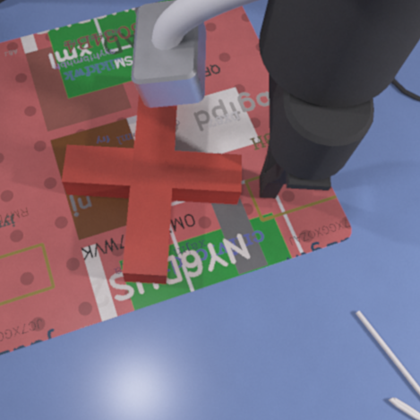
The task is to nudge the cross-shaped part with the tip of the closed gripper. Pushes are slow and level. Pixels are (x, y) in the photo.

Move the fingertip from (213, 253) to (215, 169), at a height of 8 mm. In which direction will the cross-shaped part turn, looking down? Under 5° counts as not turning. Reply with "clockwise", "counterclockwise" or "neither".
counterclockwise
